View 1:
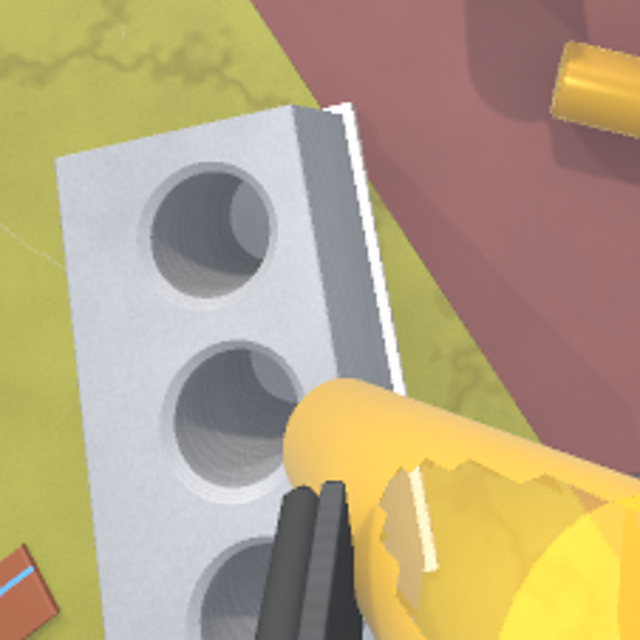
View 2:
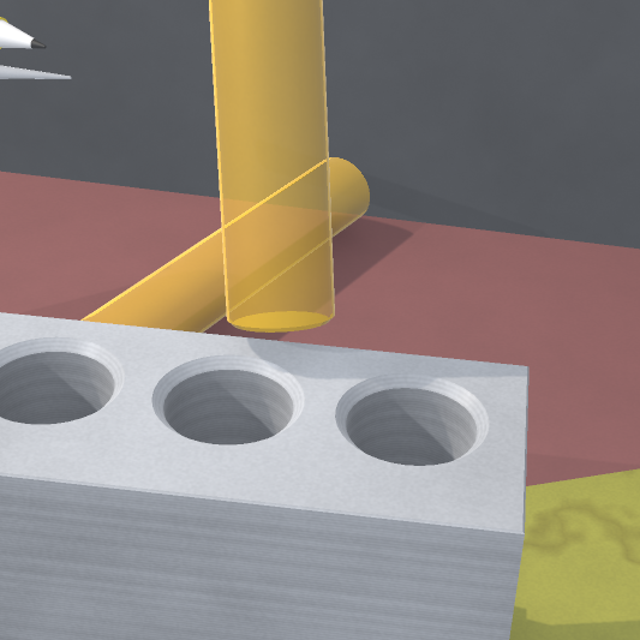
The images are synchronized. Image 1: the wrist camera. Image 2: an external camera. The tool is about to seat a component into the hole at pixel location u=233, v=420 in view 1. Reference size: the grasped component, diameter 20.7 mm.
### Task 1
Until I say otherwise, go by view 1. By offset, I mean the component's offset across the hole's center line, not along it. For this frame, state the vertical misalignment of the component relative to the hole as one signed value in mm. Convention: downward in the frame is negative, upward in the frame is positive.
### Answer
-2.0 mm
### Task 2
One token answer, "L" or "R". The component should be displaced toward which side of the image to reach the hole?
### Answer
L
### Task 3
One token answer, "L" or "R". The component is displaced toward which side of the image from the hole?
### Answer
R
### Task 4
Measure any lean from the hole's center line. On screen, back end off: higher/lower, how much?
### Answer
Higher, 11°
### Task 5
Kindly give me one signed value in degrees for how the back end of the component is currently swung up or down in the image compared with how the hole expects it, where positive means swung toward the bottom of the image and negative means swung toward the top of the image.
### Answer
-11°
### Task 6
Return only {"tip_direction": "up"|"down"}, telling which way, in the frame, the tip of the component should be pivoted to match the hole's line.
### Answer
{"tip_direction": "up"}
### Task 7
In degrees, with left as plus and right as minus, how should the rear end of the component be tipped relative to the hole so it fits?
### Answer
+18°
